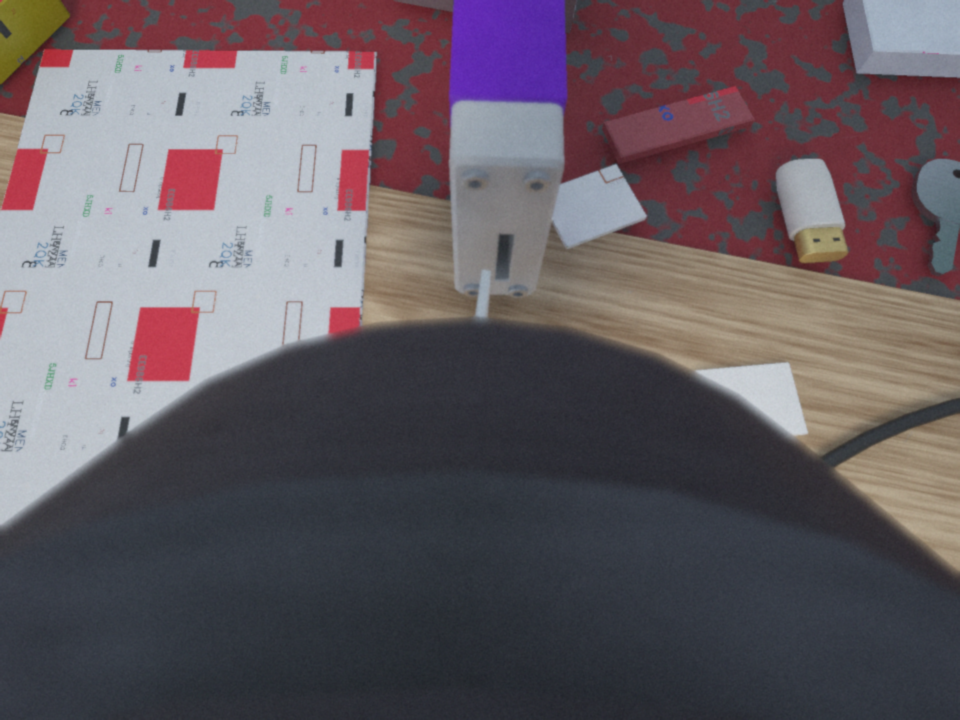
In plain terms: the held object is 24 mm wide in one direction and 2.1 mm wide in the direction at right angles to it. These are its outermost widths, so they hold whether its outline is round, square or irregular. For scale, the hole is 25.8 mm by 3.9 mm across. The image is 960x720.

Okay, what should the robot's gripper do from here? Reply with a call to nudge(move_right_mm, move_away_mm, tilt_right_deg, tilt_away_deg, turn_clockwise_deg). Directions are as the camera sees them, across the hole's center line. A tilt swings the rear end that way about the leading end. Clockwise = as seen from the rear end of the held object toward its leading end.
nudge(4.8, 5.2, 6, 0, 0)
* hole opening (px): (504, 259)
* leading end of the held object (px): (485, 291)
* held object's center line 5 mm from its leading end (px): (482, 309)
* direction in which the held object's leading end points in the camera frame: [0.13, -0.93, 0.33]
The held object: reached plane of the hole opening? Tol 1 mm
no
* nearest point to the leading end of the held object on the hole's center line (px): (503, 300)
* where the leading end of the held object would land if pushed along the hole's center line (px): (486, 249)
